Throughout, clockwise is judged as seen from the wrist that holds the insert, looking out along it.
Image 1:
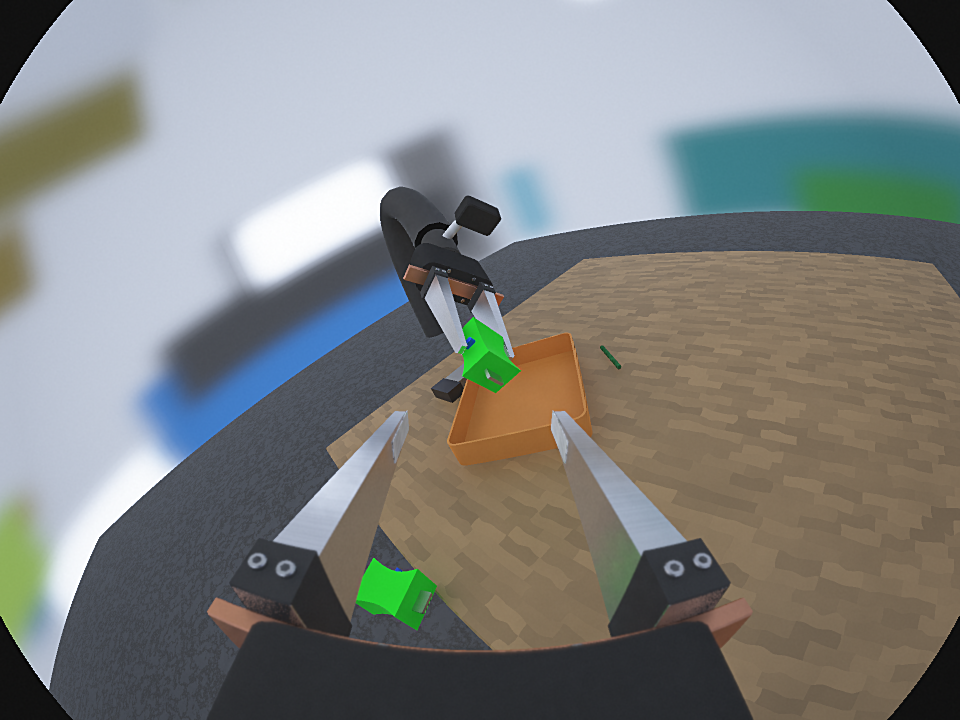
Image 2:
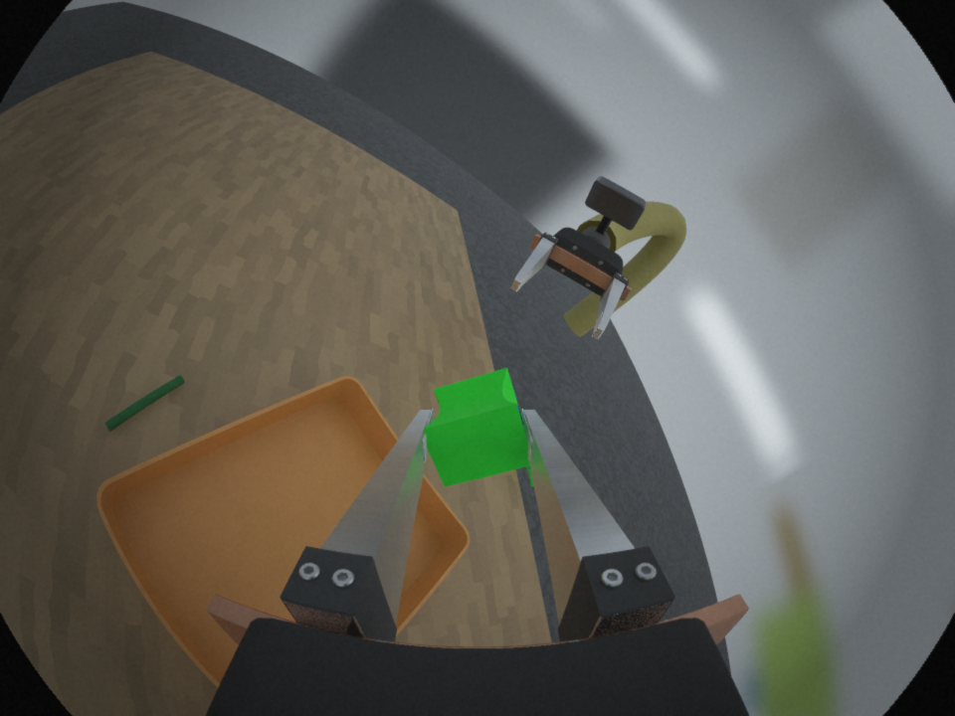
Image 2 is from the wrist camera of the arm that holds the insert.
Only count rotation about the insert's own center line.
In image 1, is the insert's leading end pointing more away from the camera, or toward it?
Toward

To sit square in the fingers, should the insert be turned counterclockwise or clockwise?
Clockwise
